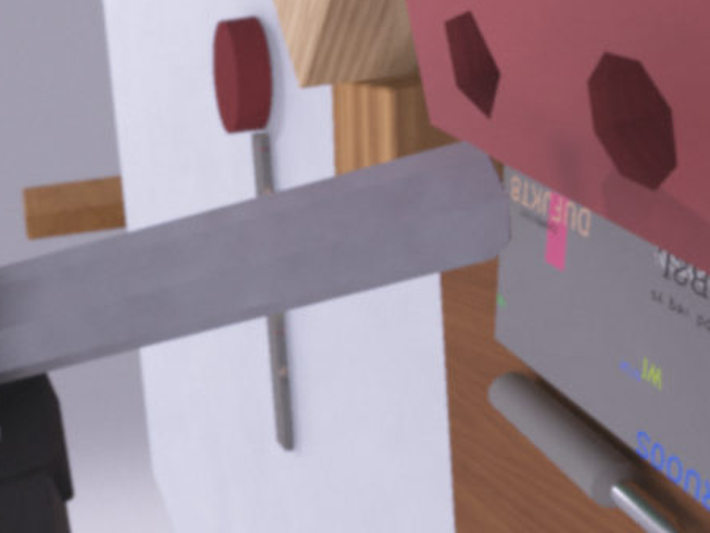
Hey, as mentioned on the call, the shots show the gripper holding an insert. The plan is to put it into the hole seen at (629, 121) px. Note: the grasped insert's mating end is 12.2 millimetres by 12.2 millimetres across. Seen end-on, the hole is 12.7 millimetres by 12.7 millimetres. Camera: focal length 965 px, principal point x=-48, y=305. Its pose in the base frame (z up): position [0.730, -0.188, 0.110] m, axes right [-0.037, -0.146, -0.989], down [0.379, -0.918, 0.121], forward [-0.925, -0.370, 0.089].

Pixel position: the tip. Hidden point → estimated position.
x=482, y=199

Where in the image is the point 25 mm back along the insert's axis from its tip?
x=250, y=259

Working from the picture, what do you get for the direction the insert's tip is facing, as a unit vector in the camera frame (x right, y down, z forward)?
[0.96, -0.26, -0.14]

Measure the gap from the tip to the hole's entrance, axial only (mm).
9.4

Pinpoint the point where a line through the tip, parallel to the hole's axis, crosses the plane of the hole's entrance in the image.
x=573, y=168

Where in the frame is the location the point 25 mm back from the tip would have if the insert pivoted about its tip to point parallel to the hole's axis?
x=254, y=275

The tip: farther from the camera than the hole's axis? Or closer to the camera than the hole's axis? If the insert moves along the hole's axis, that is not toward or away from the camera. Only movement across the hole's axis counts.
farther

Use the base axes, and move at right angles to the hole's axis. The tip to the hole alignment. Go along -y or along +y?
+y

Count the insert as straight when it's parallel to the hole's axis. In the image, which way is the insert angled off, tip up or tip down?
Tip down

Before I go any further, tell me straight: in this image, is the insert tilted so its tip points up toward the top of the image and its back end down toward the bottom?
No

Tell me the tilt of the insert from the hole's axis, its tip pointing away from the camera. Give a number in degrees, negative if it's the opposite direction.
2

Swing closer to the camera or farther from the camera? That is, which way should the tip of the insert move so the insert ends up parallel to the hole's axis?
closer

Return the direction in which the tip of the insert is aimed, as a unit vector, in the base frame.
[0.00, 0.15, -0.99]

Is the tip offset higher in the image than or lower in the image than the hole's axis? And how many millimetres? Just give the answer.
2.6 mm lower

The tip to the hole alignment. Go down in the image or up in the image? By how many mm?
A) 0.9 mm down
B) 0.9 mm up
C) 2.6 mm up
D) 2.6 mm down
C

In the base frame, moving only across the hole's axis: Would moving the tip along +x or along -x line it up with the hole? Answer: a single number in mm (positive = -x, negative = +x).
-11.5

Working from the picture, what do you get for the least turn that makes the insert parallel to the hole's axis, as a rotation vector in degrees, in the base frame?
[5, 0, 0]

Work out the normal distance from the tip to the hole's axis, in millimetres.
13.9
